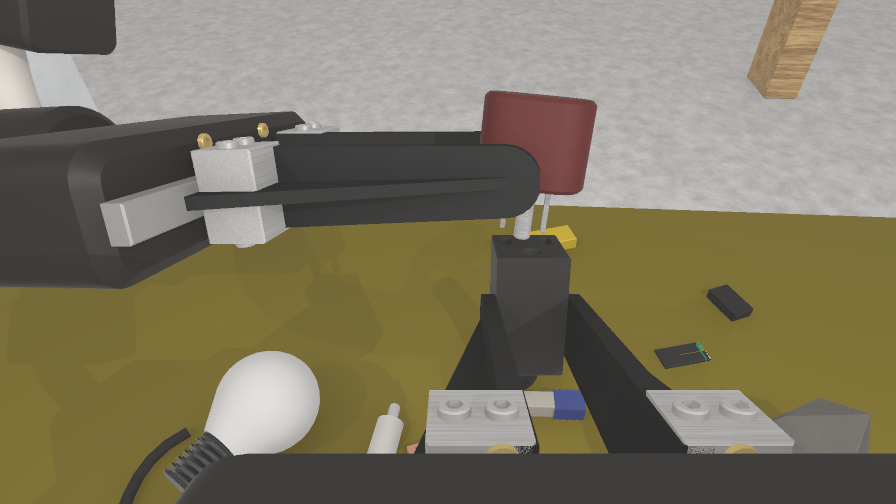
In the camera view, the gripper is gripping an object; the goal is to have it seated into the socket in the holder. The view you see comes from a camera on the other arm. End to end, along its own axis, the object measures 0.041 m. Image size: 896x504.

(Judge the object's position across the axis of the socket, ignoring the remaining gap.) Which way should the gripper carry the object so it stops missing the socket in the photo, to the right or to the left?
It should carry it to the right.
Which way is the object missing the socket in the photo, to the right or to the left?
It's missing it to the left.
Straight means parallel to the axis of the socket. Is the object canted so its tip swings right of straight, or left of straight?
Left
